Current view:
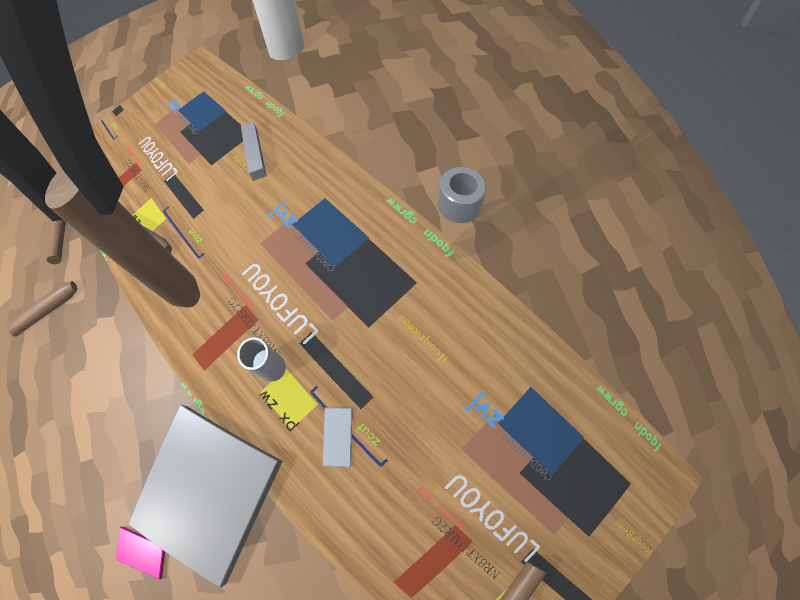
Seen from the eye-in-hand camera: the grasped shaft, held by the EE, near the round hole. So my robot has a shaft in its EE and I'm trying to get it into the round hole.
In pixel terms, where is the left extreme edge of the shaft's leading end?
[180, 296]
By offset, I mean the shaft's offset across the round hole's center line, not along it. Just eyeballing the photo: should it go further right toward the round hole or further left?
It should go further right.
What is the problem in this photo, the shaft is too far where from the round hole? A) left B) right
A
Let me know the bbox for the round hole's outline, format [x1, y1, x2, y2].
[239, 339, 265, 367]
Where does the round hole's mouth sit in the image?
[252, 353]
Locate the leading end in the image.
[190, 296]
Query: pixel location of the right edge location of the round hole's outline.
[265, 353]
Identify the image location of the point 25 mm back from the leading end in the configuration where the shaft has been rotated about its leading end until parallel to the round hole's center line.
[162, 273]
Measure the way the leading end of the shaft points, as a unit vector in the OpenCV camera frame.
[0.02, 0.35, 0.94]
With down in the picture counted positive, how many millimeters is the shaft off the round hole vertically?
-5 mm
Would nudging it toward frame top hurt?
Yes
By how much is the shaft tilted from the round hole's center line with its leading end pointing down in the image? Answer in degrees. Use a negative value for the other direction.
0.0
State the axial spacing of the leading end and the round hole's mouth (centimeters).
8.3
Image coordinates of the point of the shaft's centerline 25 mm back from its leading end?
[162, 273]
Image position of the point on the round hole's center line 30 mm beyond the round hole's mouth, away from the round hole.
[234, 340]
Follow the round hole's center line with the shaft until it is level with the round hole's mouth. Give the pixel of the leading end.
[251, 345]
